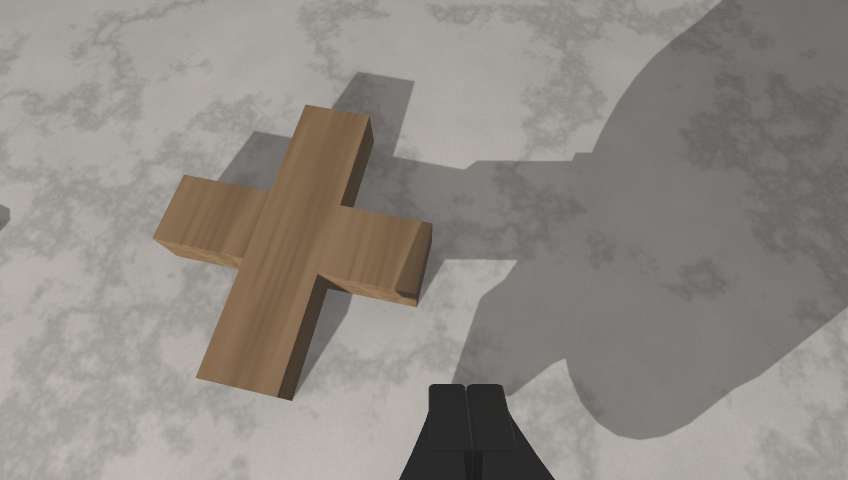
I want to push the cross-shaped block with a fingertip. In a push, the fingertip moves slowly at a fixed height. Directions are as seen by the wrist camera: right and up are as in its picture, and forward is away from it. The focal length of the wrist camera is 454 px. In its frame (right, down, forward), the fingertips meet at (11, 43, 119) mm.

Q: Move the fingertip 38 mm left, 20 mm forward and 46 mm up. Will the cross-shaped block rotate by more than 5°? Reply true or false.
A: true

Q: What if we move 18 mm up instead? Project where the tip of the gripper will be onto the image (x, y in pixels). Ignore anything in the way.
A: (464, 339)
